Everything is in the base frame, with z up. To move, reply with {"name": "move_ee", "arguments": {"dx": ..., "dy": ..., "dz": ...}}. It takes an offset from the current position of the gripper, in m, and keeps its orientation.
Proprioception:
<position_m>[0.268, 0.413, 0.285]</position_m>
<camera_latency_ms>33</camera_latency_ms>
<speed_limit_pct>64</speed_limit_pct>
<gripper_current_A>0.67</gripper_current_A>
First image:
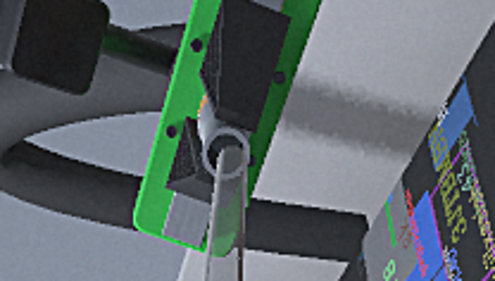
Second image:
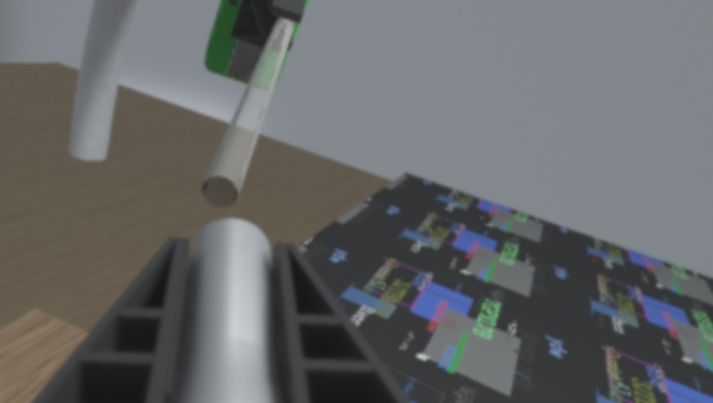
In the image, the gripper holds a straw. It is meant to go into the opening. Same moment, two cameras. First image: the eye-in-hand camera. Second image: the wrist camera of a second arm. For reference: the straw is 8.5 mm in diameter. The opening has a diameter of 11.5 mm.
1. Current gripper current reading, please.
0.67 A

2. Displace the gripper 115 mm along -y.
{"name": "move_ee", "arguments": {"dx": 0.000, "dy": -0.115, "dz": 0.000}}
